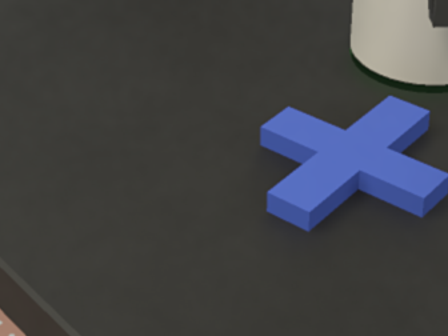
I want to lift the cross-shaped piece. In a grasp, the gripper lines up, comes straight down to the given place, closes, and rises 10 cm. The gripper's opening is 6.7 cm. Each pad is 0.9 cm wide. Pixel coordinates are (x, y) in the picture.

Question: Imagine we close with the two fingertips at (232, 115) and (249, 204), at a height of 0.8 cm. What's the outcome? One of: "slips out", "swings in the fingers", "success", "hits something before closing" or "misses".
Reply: misses
